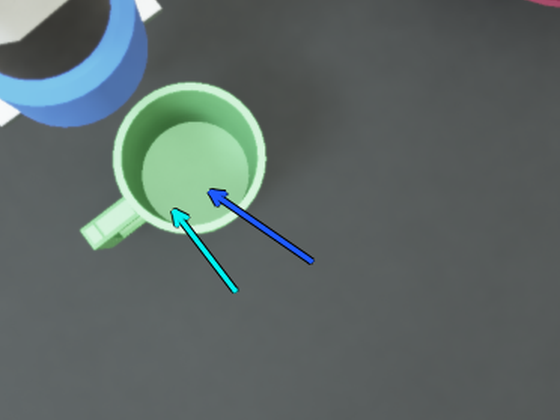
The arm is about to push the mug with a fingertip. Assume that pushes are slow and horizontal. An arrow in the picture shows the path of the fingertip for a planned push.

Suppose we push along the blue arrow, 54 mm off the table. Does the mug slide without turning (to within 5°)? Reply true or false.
true
